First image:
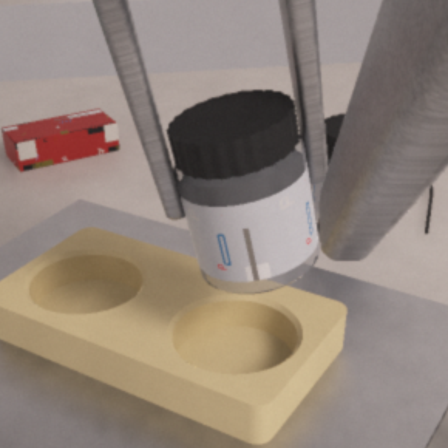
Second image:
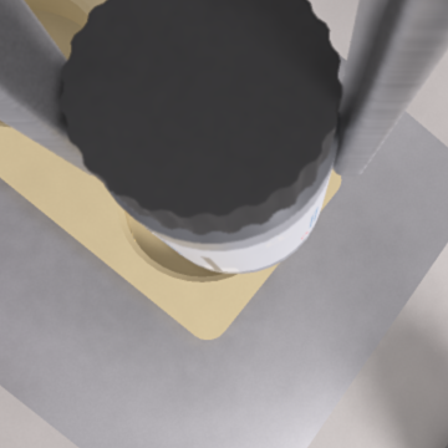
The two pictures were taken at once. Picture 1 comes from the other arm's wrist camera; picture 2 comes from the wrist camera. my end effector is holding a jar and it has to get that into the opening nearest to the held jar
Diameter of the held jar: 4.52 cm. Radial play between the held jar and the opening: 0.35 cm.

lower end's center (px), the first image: [260, 262]
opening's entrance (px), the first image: [234, 331]
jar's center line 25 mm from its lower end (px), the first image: [247, 203]
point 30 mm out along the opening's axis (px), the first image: [235, 268]
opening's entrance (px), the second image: [202, 200]
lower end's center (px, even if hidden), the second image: [238, 191]
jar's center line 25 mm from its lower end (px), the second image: [227, 158]
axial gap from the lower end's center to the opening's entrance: 36 mm
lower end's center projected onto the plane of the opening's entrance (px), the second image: [227, 220]
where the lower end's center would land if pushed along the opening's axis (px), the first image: [257, 339]

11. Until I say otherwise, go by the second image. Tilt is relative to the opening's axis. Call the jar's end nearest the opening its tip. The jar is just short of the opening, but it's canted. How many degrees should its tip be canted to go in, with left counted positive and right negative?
+12°

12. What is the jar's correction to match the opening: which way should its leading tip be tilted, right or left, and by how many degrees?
Left, 12 degrees

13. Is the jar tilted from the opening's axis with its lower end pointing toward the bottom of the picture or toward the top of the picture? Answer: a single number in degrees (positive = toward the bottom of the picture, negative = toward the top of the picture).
1

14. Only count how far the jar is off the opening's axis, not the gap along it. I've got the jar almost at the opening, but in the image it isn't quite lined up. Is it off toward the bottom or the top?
bottom

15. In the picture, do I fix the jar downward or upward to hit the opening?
Fix it upward in the picture.
